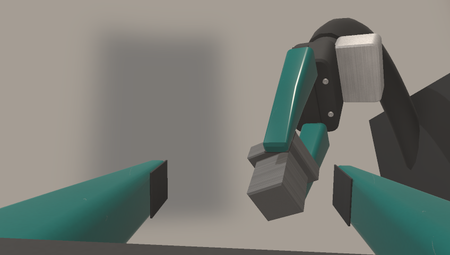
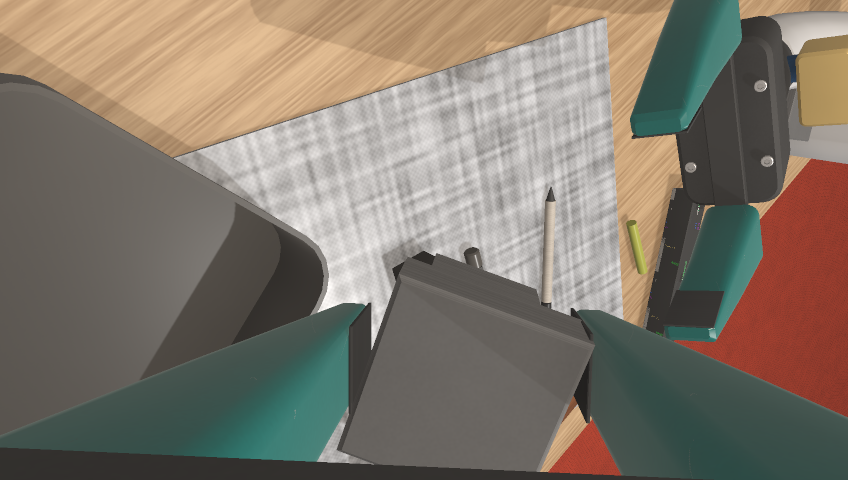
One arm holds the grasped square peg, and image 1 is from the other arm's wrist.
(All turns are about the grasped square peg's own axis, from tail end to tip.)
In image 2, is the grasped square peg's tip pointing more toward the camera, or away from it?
away
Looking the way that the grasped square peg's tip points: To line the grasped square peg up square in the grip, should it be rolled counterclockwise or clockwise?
counterclockwise
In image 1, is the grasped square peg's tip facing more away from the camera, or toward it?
toward
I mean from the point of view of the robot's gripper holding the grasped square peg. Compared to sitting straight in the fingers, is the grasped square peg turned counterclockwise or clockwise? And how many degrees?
clockwise, 19.0 degrees
